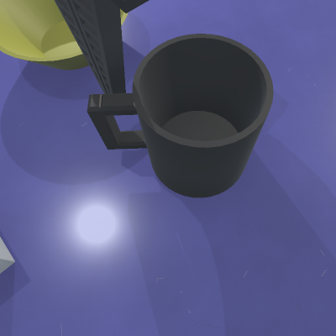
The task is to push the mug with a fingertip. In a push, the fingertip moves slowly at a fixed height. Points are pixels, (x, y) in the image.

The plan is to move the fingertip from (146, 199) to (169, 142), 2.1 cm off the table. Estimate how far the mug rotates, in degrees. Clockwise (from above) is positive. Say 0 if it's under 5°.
13

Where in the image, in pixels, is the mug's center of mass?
(191, 128)
